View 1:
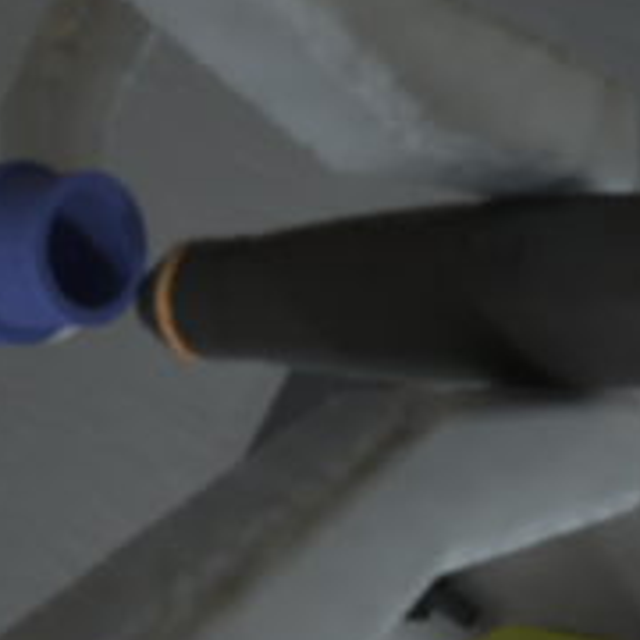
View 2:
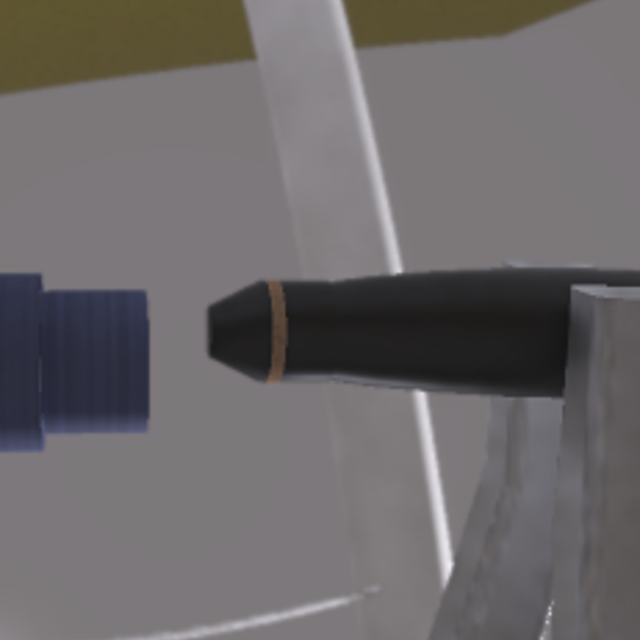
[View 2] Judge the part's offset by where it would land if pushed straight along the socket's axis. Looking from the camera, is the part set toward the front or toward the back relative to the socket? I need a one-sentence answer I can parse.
It is set toward the back.
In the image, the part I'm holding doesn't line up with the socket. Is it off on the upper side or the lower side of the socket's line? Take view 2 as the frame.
upper
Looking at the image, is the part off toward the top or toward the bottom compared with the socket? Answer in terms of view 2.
It's off toward the top of the image.
